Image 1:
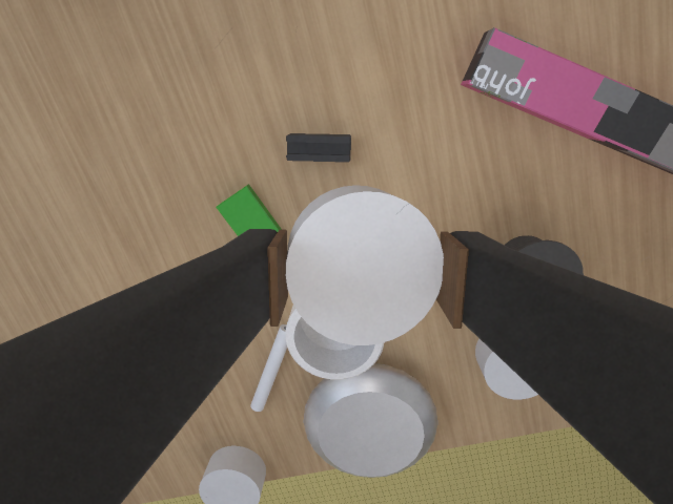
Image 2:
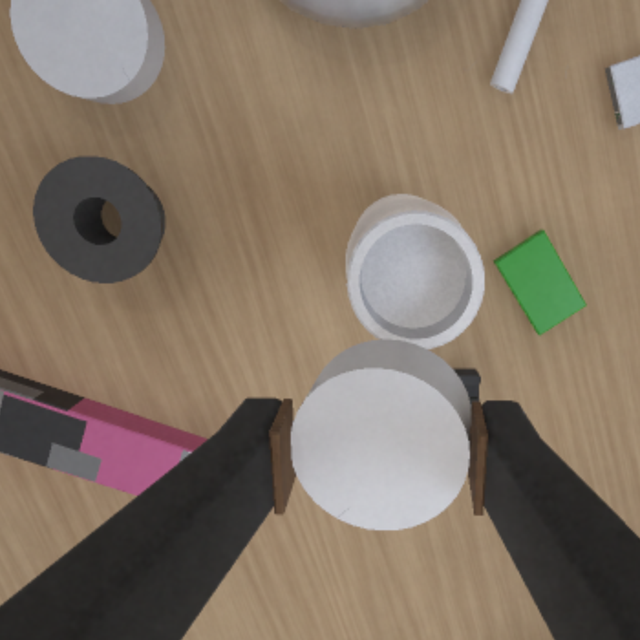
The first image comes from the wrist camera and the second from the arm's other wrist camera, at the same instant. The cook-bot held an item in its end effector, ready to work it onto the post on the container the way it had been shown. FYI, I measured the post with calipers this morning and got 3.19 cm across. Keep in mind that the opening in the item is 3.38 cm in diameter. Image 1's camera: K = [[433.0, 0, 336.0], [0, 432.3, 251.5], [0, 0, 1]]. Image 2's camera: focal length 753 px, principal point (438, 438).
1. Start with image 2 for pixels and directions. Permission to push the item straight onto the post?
No. Tilt the item's tail end 8° to the right and 6° toward the top of the picture, pivoting on its leading end. Shift the item 6.7 mm to the right and 30.8 mm toward the top of the picture. Then push it straight on.
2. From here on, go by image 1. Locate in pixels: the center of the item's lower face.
(355, 253)
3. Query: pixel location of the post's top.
(334, 339)
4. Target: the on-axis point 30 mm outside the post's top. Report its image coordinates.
(328, 400)
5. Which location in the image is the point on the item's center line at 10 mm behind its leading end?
(360, 262)
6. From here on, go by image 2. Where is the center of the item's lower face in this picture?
(390, 417)
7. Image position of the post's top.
(416, 283)
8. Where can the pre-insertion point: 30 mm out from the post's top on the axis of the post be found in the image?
(424, 303)
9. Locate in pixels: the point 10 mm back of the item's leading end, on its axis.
(385, 434)
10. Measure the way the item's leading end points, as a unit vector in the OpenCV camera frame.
[0.07, -0.43, 0.90]
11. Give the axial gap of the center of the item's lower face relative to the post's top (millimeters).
4.5 mm
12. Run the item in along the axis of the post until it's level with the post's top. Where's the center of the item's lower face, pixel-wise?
(390, 411)
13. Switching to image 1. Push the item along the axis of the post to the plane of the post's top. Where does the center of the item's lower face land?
(355, 248)
